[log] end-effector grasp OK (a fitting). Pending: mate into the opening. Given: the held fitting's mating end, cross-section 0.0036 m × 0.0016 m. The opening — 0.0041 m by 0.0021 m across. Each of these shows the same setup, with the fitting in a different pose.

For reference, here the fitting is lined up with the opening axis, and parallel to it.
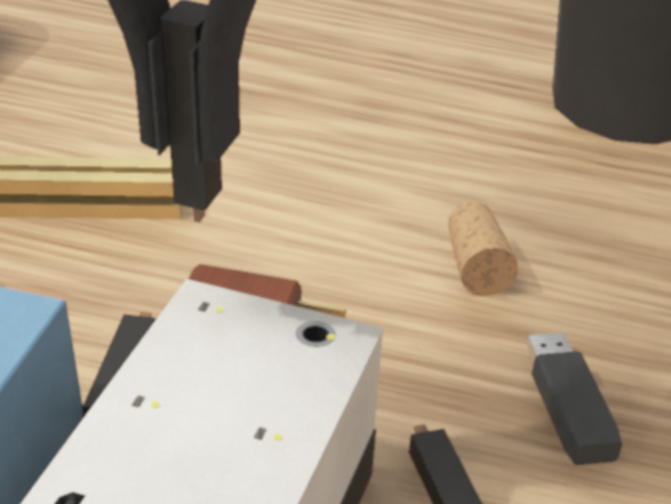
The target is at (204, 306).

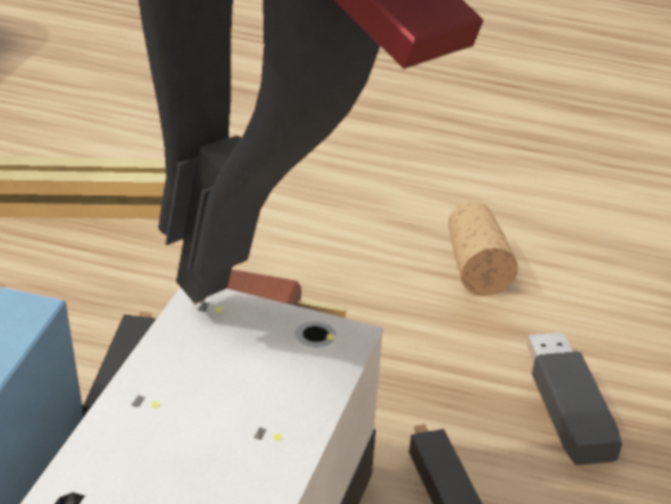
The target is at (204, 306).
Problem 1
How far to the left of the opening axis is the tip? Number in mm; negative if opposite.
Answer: +1.4

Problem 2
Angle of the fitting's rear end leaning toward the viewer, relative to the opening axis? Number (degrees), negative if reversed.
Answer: +12

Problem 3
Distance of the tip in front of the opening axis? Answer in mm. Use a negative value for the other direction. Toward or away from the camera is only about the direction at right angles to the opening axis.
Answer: -0.3

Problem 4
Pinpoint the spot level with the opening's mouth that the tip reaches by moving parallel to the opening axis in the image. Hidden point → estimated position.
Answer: (198, 305)

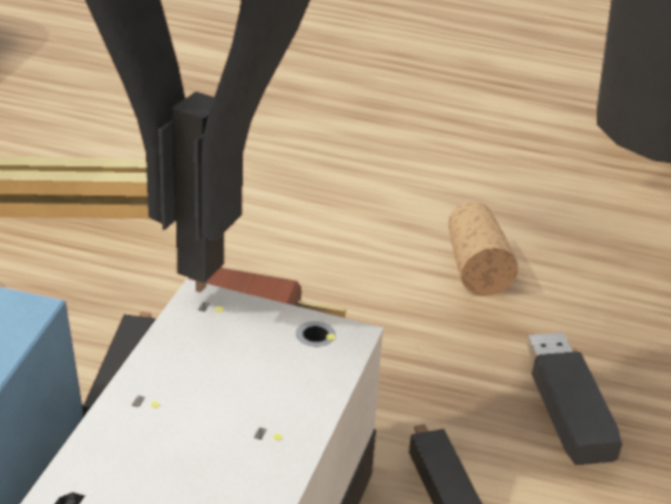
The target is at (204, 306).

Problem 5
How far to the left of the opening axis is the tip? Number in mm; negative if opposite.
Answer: +0.5

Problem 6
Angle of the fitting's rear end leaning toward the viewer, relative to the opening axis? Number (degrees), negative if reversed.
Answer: -2

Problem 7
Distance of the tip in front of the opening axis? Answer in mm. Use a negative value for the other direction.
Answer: -3.4

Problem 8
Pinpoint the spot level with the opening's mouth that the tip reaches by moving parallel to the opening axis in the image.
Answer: (201, 298)

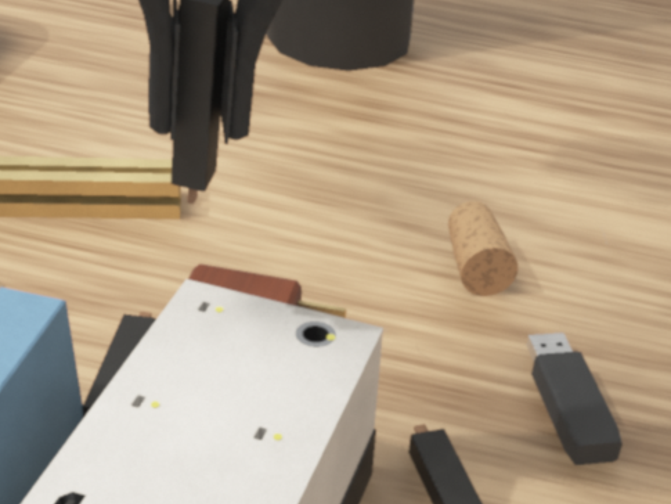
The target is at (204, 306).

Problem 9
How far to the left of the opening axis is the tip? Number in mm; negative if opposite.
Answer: +1.4

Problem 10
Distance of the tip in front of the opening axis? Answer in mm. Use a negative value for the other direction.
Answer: -1.3

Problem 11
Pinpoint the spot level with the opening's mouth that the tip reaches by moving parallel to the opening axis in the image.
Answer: (198, 303)

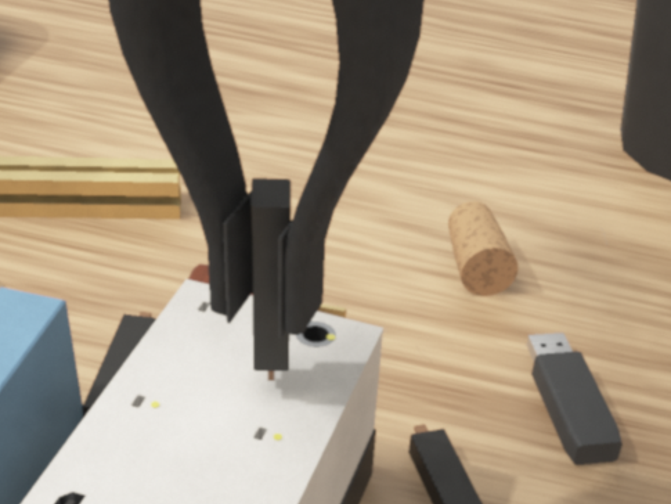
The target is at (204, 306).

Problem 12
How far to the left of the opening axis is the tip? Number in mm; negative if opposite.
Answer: -15.4

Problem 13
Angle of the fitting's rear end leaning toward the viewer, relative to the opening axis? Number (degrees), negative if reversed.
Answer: 0

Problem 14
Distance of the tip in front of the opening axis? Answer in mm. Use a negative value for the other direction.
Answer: +29.2

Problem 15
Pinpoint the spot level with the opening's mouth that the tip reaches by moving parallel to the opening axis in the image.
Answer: (271, 383)

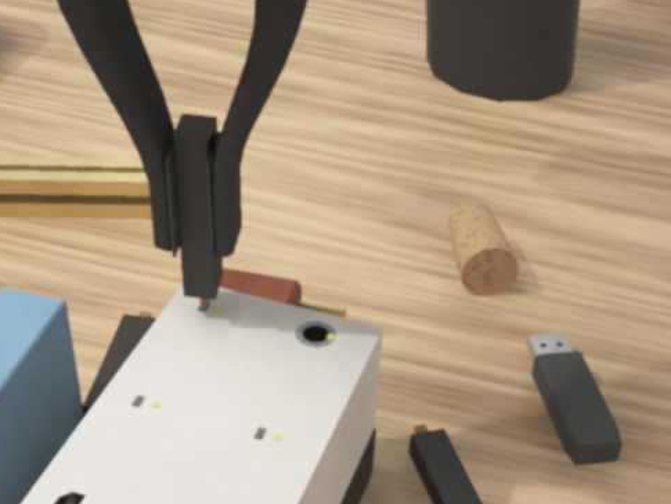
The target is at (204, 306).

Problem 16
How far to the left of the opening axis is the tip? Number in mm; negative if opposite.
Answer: -0.1

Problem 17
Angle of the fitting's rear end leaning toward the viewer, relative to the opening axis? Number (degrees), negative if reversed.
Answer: 0

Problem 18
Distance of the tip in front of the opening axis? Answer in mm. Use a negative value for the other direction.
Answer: -0.2

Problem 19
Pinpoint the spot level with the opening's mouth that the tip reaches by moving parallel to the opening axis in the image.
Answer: (204, 305)

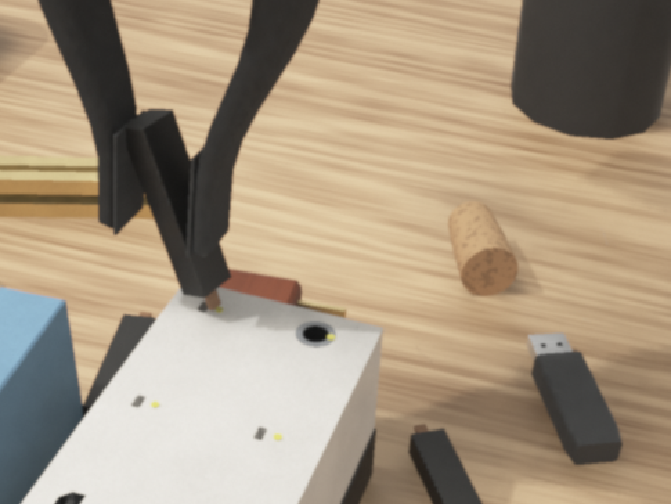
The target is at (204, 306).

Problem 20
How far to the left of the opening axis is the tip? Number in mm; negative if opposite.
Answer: -2.7

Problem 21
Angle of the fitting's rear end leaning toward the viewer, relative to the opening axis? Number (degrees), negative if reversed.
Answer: -10

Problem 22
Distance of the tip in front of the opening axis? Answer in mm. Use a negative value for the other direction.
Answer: +1.3

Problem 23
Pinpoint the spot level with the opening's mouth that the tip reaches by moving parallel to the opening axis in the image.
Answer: (215, 309)

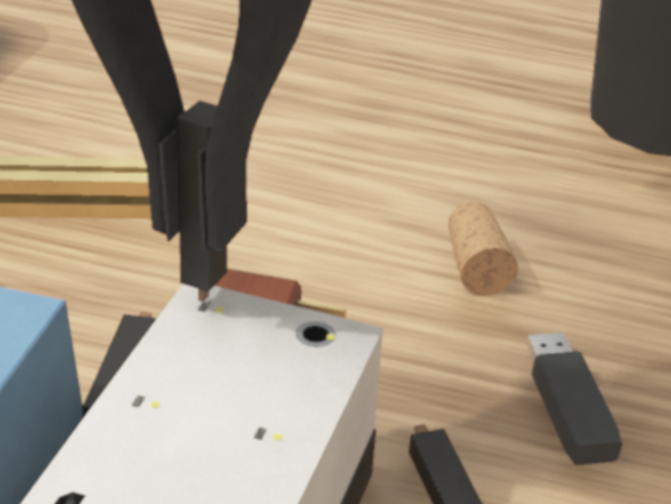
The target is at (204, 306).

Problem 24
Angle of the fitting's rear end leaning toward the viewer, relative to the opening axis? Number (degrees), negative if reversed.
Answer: -3

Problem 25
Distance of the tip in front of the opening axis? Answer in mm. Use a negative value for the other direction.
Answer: -1.4

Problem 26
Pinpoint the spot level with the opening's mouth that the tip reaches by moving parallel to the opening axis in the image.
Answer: (204, 302)
